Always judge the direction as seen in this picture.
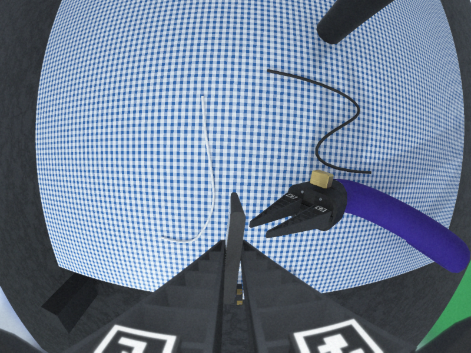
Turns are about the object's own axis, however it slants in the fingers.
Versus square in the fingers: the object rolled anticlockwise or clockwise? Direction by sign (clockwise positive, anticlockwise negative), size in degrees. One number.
8
